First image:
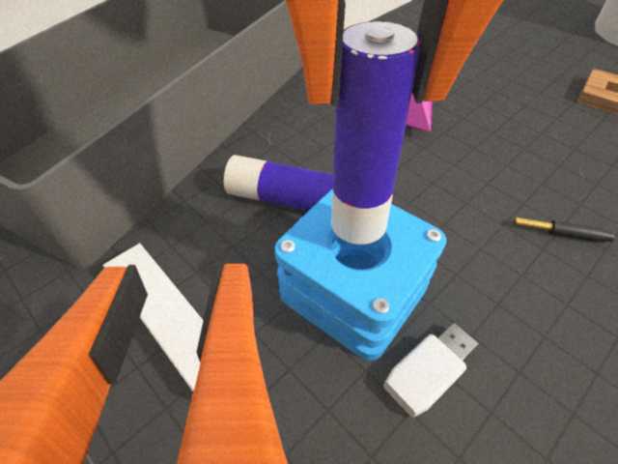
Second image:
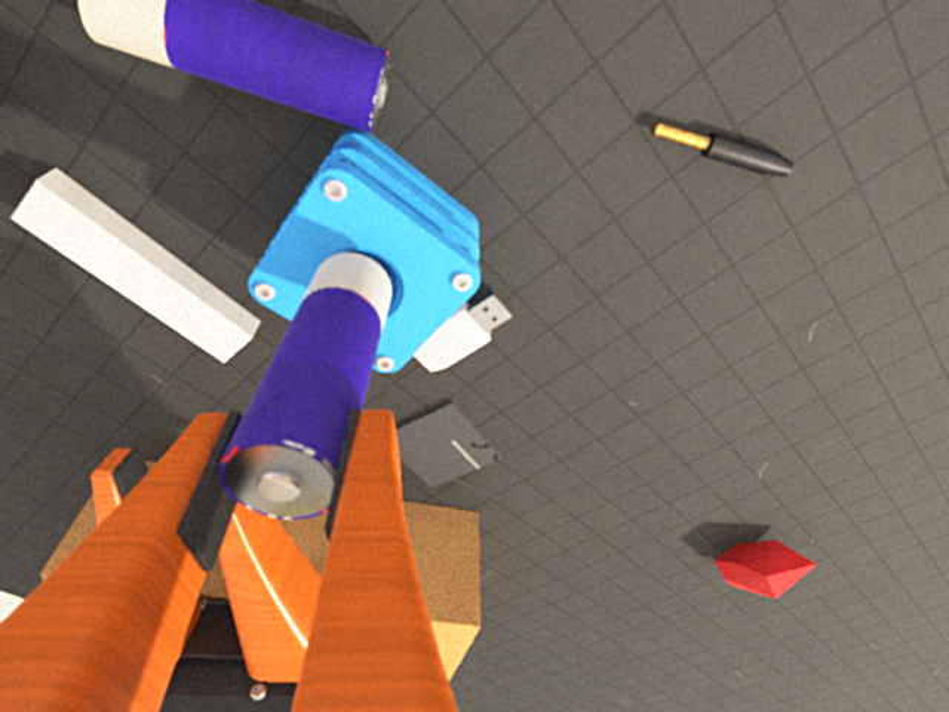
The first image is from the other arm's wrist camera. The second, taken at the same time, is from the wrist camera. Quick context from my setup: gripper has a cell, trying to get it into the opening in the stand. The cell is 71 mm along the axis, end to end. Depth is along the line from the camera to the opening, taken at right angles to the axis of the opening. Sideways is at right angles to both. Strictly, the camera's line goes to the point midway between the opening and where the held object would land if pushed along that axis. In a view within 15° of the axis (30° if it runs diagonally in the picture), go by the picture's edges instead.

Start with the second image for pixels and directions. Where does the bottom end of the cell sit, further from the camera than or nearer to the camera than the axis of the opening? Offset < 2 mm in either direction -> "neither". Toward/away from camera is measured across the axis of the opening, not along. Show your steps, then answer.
The second image: tip at (353, 287), opening at (360, 287)
The first image: tip at (358, 223), opening at (358, 243)
Let g be the gap along the axis, d the offset away from the second image's camera, and s the offset to the right in the second image
s ≈ -1.8 mm
In the second image it looks 0.5 mm out along the axis: 0.55 g + 0.84 d + 0.01 s = 0.5
In the first image it looks 7.6 mm out along the axis: 0.61 g - 0.78 d - 0.12 s = 7.6
Solving: g = 7.0 mm, d = -4.0 mm
Answer: nearer

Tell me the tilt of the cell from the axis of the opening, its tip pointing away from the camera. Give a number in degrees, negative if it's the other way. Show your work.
If it were straight, the cell would be seen about 33° from end-on
It's seen about 32° from end-on
Its back end leans 33 - 32 = 1° nearer to the camera, so its tip points further from the camera
Answer: 1

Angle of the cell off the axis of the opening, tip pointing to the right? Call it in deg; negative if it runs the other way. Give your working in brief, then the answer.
Tip at (353, 287)
50 mm back along its center line: (308, 407)
If it were straight, that would be at (313, 414)
The difference has a component of 6.2 px to the left
At about 5.05 px/mm, that's 6.2 / 5.05 = 1.2 mm
Its back end leans asin(1.2 / 50) = 1° that way, so its tip points to the right
Answer: 1
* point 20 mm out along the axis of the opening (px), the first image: (364, 209)
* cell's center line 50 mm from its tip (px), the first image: (371, 107)
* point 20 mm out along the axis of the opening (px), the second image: (348, 327)
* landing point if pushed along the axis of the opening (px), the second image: (357, 274)
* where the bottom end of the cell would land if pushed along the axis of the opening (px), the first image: (357, 235)

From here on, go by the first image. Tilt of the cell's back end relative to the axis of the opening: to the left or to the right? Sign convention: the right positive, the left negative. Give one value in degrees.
-1

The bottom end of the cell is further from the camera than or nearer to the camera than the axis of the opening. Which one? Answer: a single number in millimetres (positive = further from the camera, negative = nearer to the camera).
4.2

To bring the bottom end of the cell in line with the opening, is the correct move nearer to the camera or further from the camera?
nearer
